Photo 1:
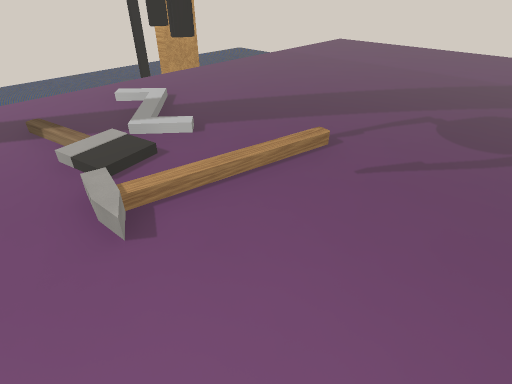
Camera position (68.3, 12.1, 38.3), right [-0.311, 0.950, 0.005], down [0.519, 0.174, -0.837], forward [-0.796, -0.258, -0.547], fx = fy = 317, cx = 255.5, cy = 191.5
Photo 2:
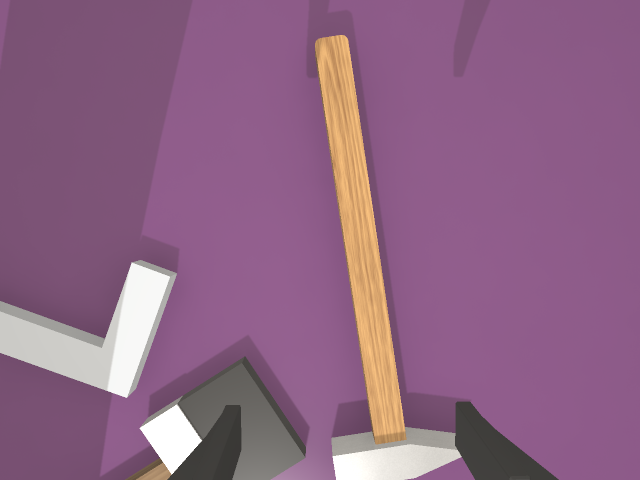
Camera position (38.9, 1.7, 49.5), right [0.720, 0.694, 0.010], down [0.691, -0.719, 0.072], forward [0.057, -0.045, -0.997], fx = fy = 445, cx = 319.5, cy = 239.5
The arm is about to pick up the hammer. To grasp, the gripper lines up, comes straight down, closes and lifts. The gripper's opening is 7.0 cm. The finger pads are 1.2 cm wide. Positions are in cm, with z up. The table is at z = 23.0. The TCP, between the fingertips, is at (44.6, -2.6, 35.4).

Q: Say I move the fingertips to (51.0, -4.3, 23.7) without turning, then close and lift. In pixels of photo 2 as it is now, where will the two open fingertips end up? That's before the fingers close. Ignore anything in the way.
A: (333, 421) and (449, 419)

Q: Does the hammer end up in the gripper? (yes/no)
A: yes
